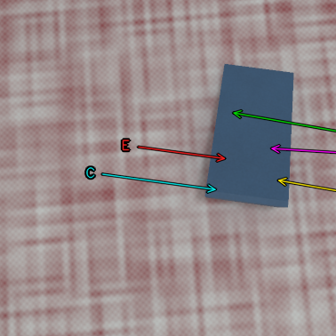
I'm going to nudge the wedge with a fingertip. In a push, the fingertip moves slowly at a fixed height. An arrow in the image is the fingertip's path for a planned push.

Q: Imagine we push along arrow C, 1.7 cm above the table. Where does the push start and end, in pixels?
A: From (102, 174) to (215, 189)

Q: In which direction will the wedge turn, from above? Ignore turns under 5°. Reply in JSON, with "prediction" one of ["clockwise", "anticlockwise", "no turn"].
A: {"prediction": "anticlockwise"}
